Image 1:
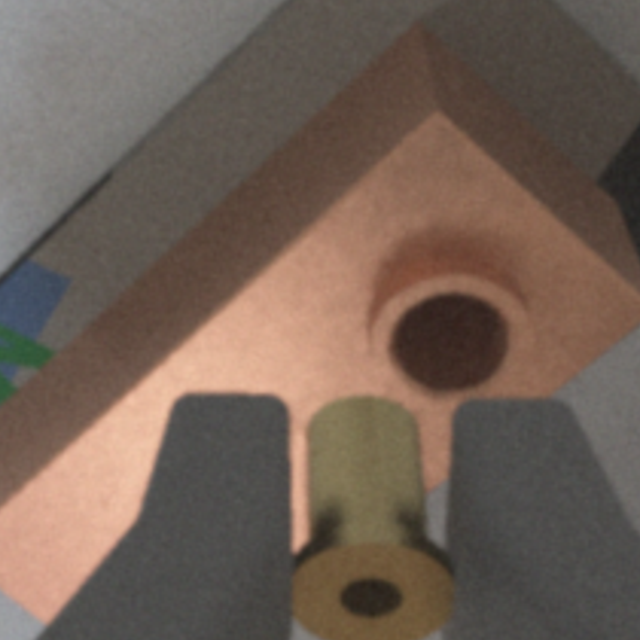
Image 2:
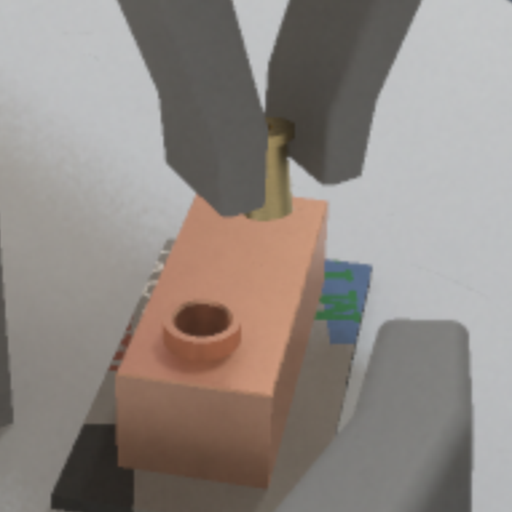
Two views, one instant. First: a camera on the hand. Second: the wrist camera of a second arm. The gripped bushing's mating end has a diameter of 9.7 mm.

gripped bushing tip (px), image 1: [362, 434]
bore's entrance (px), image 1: [451, 347]
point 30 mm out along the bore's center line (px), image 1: [485, 529]
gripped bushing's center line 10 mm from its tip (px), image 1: [367, 525]
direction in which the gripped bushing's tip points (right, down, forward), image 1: [0.08, -0.63, 0.78]
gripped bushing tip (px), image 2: [268, 211]
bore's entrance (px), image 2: [202, 318]
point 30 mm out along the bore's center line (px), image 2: [203, 194]
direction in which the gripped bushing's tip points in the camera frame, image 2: [0.08, 0.94, 0.33]
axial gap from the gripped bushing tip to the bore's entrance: 0.0268 m
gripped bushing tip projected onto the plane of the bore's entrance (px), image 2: [264, 320]
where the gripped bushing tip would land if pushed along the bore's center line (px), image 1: [348, 282]

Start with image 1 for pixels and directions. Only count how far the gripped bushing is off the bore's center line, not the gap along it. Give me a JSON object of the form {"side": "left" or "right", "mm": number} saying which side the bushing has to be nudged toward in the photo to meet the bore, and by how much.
{"side": "right", "mm": 9.1}

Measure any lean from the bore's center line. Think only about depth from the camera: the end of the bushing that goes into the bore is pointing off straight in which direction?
Toward the camera

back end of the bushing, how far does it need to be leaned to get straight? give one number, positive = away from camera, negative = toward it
-13°

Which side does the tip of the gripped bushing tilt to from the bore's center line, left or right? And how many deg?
right, 2°

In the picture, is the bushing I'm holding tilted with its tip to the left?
No

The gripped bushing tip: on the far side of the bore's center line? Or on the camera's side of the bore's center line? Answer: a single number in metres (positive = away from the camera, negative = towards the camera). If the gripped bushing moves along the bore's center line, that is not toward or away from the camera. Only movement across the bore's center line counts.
-0.0088

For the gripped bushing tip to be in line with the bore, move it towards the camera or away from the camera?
away

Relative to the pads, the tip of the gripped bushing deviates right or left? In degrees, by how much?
0°

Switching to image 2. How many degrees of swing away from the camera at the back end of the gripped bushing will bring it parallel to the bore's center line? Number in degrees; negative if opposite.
-11

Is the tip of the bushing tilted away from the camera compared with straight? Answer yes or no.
no
